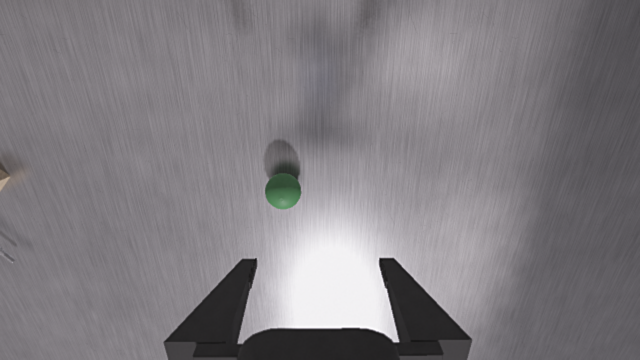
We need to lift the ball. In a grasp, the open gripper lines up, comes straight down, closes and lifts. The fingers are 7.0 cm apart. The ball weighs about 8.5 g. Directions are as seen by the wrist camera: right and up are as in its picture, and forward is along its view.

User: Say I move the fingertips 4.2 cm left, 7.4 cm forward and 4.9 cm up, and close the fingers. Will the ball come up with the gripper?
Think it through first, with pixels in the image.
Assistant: Open fingertips: (224, 177) and (310, 176)
Their height above the table: 1.5 cm
Way in: clear.
The fingers overlap it by 1.1 cm from their tips.
They only catch its edge, so the first finger pushes it aside.
Answer: No
